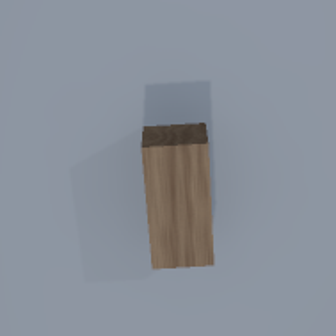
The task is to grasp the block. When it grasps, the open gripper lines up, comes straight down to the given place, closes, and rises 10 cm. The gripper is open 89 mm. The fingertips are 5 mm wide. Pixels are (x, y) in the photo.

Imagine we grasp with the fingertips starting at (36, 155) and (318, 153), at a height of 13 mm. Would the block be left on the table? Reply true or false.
false
